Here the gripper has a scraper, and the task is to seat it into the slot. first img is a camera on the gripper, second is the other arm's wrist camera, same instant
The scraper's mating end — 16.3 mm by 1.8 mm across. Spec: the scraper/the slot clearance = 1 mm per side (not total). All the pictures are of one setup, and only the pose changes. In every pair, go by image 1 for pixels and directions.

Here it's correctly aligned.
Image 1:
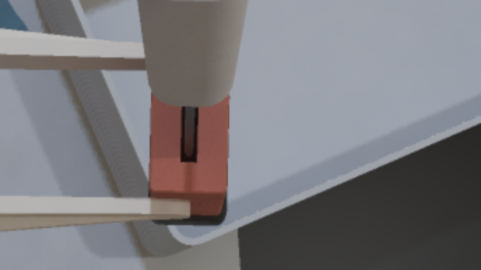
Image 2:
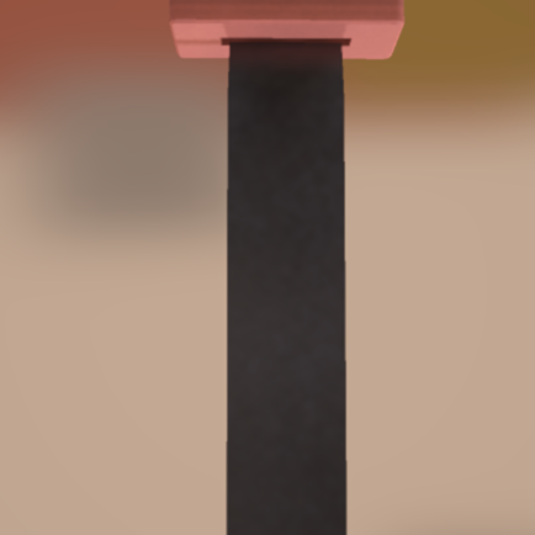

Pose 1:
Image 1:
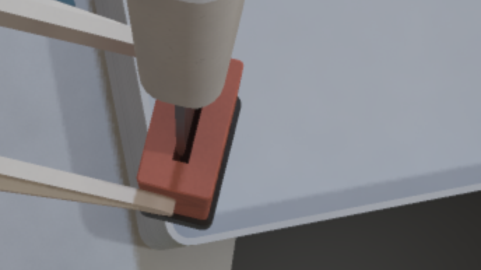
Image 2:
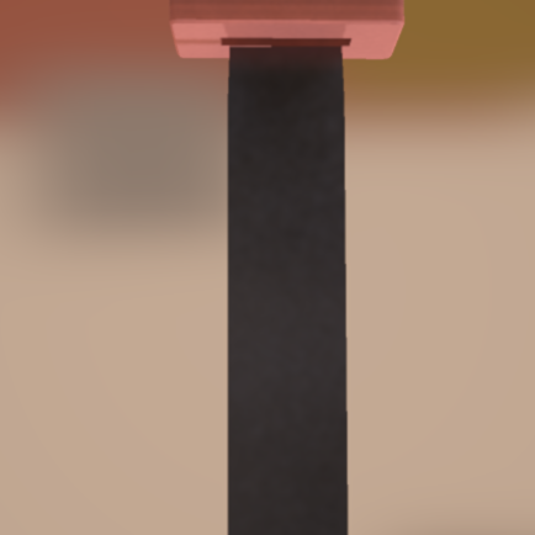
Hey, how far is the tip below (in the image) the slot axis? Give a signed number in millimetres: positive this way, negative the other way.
0
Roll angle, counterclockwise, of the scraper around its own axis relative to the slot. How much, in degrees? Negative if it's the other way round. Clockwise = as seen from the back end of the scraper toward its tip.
0
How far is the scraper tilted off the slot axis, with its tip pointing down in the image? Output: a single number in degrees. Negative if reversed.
0

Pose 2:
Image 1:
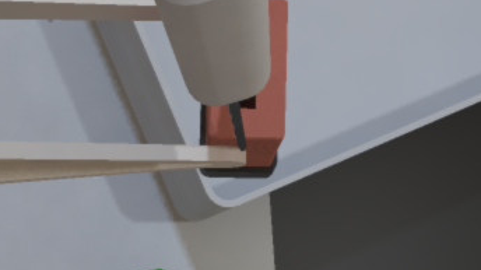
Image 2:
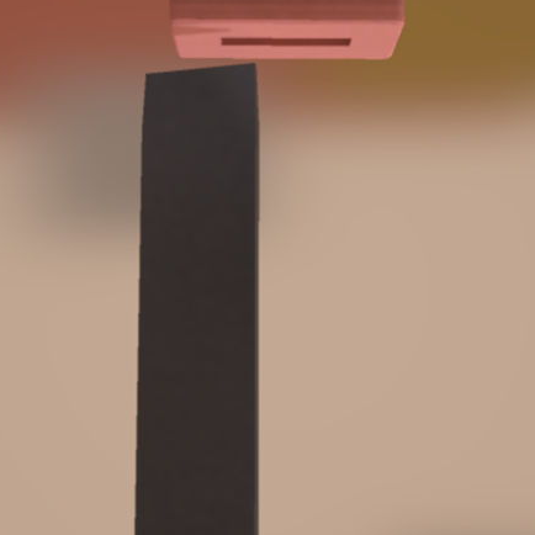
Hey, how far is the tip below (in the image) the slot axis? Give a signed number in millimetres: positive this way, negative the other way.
12
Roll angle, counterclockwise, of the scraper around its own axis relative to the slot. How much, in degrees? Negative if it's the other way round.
16
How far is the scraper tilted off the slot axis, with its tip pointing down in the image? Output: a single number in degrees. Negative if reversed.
0

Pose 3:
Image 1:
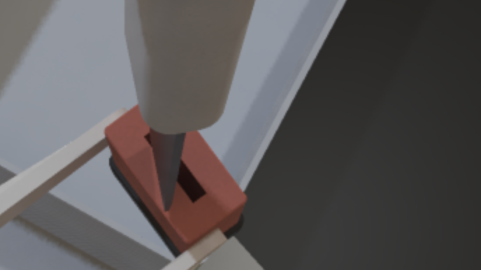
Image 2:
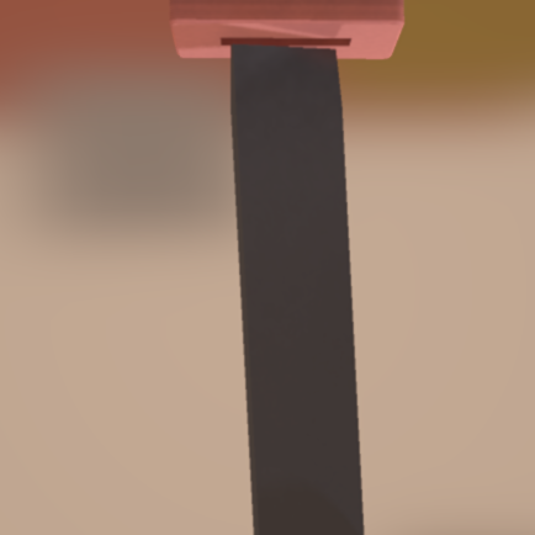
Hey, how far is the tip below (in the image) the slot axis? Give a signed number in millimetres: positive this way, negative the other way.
3
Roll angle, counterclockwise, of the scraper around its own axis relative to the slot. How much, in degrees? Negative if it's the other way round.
-26
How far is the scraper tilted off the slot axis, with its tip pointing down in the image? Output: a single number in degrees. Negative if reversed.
6

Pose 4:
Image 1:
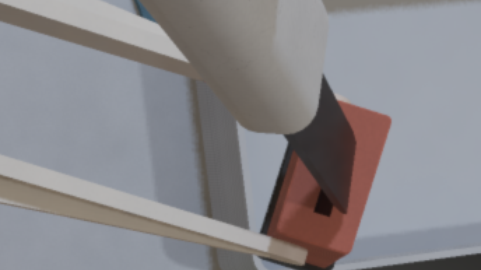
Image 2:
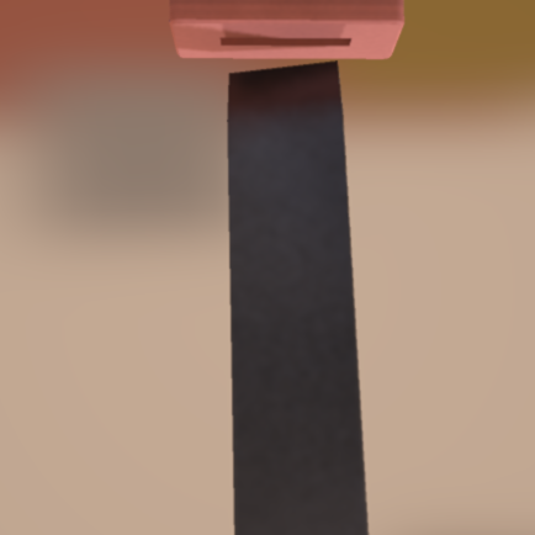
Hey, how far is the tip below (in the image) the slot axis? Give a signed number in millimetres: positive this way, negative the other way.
1
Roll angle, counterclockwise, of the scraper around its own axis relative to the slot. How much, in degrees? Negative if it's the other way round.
10
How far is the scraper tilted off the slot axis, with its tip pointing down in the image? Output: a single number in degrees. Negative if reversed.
6

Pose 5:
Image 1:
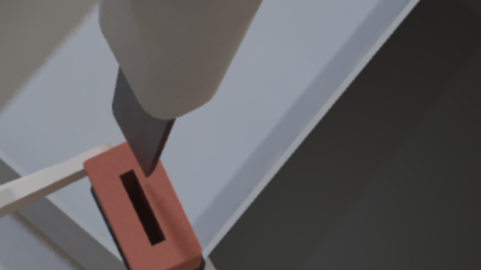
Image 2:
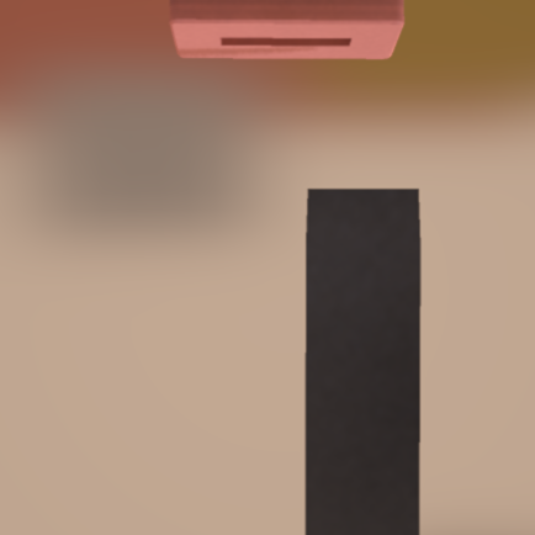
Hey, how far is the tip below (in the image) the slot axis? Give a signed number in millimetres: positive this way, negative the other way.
-11
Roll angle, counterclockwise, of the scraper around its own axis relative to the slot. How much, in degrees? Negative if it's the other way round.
3
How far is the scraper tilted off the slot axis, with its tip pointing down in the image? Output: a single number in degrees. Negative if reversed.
3
